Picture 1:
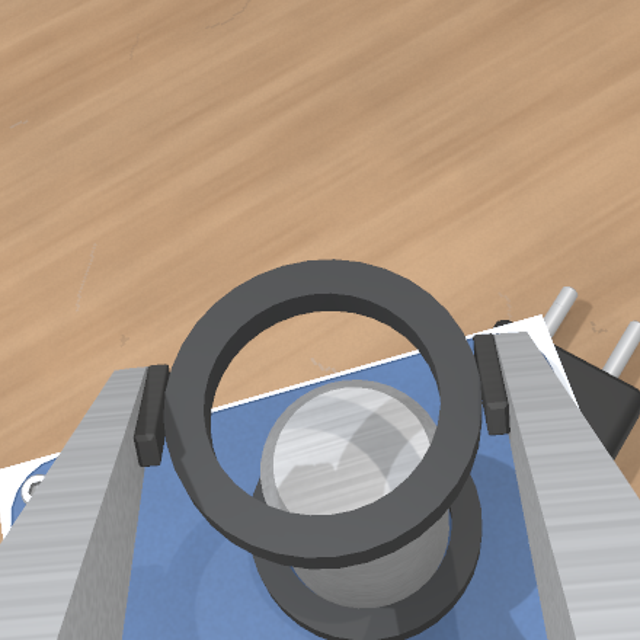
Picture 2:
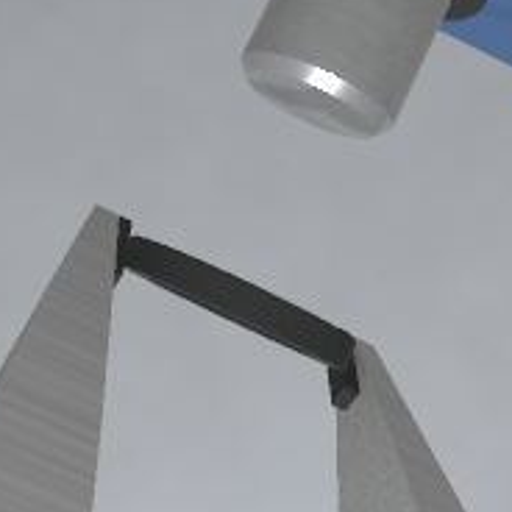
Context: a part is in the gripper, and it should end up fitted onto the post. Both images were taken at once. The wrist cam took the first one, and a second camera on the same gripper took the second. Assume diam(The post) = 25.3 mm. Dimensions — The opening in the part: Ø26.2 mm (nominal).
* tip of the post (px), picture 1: (352, 461)
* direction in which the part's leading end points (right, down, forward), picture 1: [0.10, 0.52, 0.85]
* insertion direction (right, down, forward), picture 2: [0.43, -0.88, 0.18]
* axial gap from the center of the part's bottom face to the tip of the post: 0.0295 m
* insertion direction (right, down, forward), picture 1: [0.09, 0.51, 0.85]

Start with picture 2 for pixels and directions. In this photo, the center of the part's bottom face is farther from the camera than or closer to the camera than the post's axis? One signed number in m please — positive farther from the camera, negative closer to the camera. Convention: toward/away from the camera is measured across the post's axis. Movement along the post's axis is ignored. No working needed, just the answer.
-0.0044

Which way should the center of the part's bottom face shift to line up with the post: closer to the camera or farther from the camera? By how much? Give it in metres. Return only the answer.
farther, 0.0044 m
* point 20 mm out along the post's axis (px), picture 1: (340, 404)

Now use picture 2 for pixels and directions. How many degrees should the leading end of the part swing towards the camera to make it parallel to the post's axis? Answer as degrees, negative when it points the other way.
-1
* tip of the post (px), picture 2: (310, 105)
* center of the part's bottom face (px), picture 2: (243, 288)
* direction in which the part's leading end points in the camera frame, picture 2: [0.43, -0.89, 0.17]
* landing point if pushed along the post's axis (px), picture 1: (345, 498)
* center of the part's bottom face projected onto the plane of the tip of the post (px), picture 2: (329, 106)
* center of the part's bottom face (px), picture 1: (325, 414)

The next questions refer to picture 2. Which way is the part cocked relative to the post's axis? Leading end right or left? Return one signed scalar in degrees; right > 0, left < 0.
0

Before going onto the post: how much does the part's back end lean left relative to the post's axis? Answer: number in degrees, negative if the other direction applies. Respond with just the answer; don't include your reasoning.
0

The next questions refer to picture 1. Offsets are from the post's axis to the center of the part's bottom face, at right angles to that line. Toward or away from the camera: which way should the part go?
Away from the camera

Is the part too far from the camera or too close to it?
Too close to the camera, by 4.8 mm.
